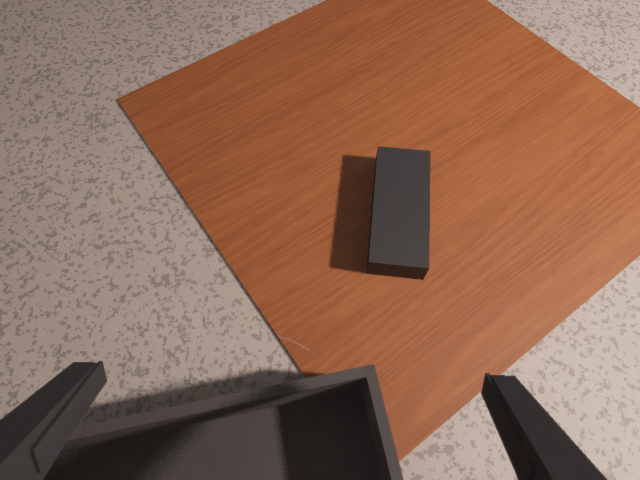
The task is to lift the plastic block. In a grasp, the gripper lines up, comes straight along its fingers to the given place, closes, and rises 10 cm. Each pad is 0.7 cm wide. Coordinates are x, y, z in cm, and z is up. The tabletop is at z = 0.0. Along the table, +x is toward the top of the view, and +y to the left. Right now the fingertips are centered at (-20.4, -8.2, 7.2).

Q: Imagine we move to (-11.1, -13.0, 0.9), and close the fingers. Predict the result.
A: It's held firmly, and lifts cleanly.
